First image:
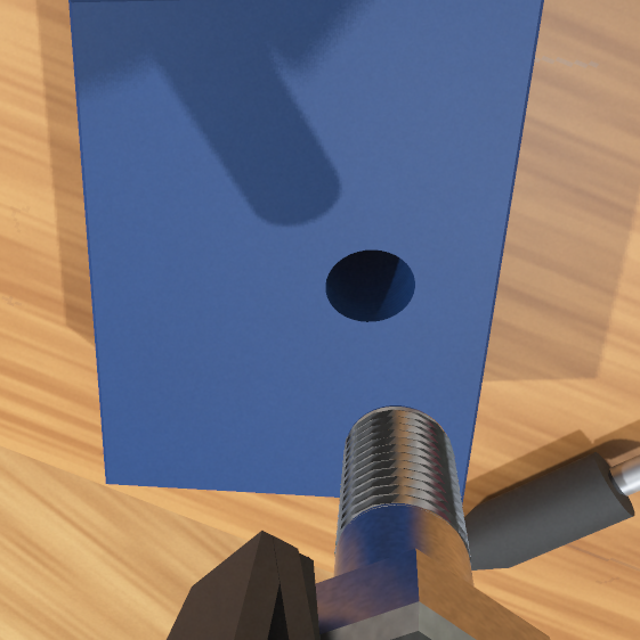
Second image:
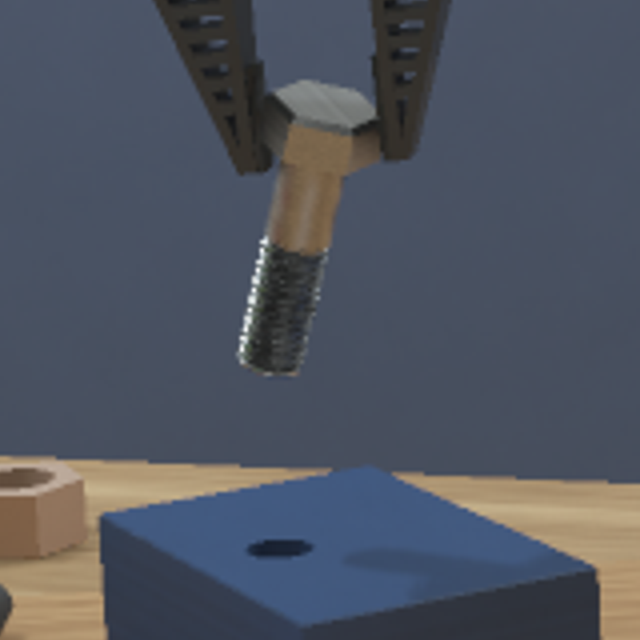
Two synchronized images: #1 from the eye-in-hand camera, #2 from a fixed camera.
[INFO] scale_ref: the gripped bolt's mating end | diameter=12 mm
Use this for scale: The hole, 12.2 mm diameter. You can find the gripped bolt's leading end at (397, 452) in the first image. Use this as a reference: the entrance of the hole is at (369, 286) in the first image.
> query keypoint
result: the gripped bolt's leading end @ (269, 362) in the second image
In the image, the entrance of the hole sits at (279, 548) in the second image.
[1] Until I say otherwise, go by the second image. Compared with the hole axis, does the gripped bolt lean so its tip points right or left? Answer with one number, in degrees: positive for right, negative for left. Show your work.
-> Tip at (269, 362)
50 mm back along its center line: (326, 105)
If it were straight, that would be at (254, 81)
The difference has a component of 70.8 px right
At about 5.84 px/mm, that's 70.8 / 5.84 = 12.1 mm
Its tail end leans asin(12.1 / 50) = 14° that way, so its tip points left
Answer: -14

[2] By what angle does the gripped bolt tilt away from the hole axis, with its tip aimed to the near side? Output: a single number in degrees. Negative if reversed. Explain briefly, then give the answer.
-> If it were straight, the gripped bolt would be seen about 77° from end-on
It's seen about 63° from end-on
Its tail end leans 77 - 63 = 14° to the near side, so its tip points to the far side
Answer: -14
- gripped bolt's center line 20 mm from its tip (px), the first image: (400, 537)
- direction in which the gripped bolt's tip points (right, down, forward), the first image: [0.28, -0.20, 0.94]
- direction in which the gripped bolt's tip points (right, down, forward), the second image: [-0.19, 0.89, 0.42]
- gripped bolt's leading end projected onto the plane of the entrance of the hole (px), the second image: (279, 548)
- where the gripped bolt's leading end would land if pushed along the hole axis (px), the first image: (370, 286)

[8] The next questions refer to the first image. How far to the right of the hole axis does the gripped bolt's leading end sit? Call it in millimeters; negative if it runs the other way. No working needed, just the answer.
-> 0.1
